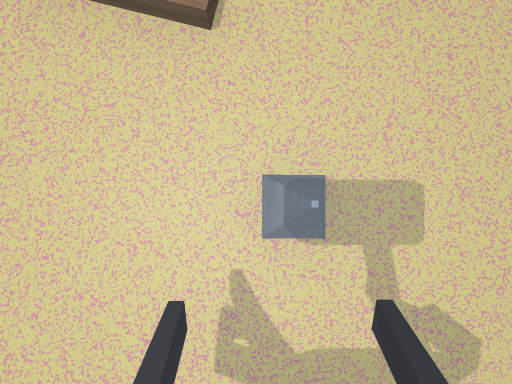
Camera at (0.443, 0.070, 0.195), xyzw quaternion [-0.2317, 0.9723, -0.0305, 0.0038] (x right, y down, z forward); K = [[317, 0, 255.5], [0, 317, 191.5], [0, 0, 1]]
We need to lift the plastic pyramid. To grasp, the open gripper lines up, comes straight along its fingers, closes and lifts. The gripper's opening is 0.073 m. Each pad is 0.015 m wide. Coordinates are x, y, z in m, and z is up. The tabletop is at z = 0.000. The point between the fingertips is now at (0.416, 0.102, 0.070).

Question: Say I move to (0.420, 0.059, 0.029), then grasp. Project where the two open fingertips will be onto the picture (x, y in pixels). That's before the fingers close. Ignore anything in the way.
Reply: (233, 213) and (372, 212)

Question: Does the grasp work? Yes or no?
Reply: Yes

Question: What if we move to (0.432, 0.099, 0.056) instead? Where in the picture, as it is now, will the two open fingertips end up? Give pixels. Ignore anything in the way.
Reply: (164, 281) and (332, 280)

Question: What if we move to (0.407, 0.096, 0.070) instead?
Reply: (213, 313) and (401, 311)

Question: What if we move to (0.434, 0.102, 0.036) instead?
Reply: (167, 276) and (314, 275)

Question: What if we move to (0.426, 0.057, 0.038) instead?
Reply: (223, 204) and (369, 203)
